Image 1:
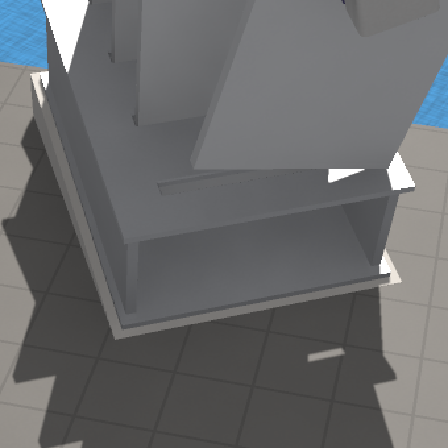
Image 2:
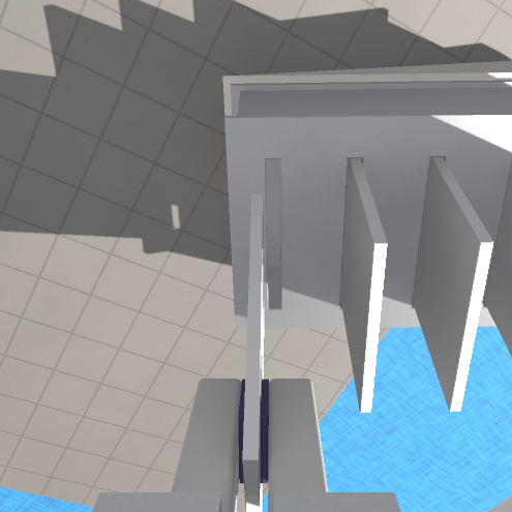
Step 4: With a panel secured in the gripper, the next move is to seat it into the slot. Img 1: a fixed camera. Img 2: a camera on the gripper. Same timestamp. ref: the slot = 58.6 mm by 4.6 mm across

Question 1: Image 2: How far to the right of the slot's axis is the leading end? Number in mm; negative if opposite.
-5.2
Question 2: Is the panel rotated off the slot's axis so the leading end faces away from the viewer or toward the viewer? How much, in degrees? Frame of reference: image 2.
Toward, 12.2°
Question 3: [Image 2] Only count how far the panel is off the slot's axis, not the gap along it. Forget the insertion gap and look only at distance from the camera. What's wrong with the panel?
Too far from the camera.
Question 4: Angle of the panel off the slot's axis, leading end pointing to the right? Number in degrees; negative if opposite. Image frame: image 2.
0.1
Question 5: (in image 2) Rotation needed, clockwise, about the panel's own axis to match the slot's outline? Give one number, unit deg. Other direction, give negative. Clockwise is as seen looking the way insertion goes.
-0.6
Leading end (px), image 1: (291,164)
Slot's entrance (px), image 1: (265,170)
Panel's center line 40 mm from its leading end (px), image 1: (344,46)
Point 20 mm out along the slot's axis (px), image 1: (272,115)
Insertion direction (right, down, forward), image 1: [-0.08, 0.61, 0.79]
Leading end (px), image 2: (258,261)
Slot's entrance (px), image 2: (273,239)
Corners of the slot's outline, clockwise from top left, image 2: (265,159), (280,159), (280,309), (268,309)
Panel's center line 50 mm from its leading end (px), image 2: (256,380)
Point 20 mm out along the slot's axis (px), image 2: (274,269)
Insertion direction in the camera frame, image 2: [0.00, -0.53, 0.85]
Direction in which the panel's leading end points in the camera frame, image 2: [0.00, -0.70, 0.72]
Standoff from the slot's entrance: 6.2 mm
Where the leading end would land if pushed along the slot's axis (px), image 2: (258,252)
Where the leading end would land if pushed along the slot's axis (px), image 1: (289,181)
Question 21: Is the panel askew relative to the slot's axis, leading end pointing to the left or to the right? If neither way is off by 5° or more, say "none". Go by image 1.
Left
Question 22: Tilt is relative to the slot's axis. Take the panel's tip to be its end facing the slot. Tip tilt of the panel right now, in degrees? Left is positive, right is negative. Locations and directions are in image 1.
+11.2°
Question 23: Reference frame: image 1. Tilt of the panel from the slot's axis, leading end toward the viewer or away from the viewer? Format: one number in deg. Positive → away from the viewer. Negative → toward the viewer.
-5.0
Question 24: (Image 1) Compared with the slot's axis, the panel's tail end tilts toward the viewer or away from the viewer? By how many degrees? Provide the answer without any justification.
Away, 5.0°
